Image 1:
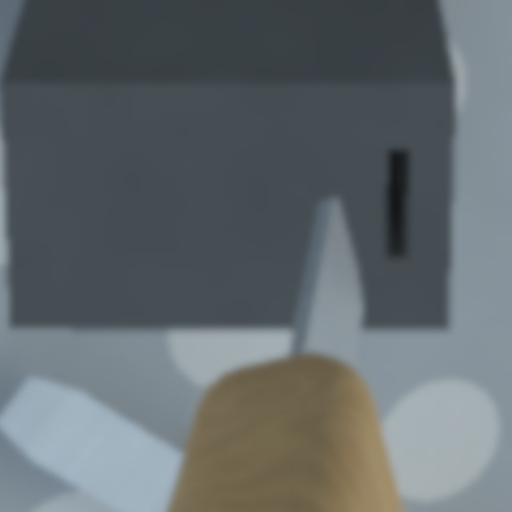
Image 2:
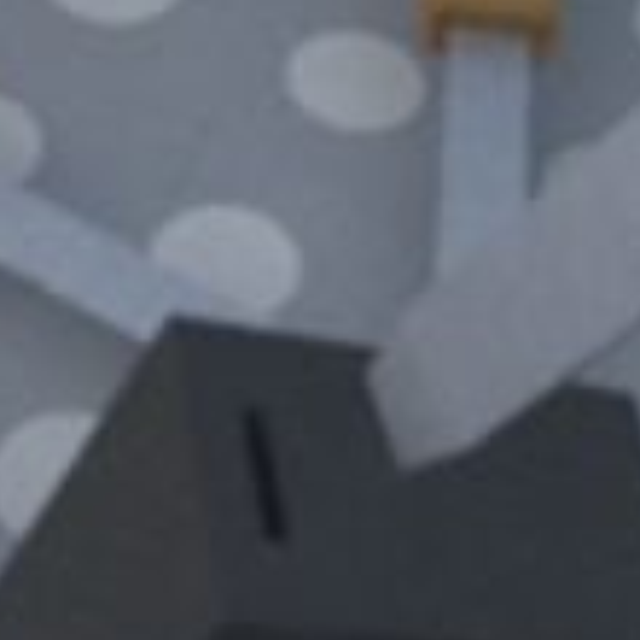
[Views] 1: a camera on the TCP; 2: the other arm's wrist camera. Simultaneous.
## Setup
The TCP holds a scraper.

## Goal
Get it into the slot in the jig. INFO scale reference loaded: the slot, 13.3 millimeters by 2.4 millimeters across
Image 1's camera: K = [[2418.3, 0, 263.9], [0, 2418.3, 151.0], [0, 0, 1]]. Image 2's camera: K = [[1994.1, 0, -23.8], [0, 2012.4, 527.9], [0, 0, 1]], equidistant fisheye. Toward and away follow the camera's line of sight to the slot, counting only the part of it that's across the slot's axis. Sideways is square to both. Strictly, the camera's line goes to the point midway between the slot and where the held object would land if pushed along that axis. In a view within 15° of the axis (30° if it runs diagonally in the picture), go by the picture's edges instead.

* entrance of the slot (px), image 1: (397, 204)
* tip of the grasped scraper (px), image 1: (344, 234)
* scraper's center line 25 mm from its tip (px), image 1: (333, 304)
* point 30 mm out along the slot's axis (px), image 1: (411, 320)
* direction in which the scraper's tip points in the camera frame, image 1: [0.08, -0.24, 0.97]
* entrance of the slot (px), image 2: (264, 473)
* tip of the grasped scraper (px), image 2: (387, 421)
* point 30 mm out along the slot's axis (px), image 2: (442, 245)
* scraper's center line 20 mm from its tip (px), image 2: (537, 300)
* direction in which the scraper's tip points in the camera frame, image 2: [-0.41, 0.40, 0.82]
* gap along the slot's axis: 9.9 mm
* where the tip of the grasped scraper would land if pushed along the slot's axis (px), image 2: (330, 488)
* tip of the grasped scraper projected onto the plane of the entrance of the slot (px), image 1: (342, 199)
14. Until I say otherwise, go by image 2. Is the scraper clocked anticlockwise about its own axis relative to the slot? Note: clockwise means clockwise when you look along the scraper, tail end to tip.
yes
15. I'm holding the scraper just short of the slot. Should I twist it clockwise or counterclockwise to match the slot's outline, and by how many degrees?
Clockwise, 15 degrees.
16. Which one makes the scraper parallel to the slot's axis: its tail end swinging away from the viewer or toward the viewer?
away
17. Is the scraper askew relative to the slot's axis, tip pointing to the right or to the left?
left
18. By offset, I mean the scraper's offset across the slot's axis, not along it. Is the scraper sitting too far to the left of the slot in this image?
No
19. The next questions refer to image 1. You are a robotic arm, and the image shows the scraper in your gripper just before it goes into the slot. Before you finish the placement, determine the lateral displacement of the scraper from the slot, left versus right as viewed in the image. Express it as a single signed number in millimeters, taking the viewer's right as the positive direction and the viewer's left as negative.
-6.1 mm
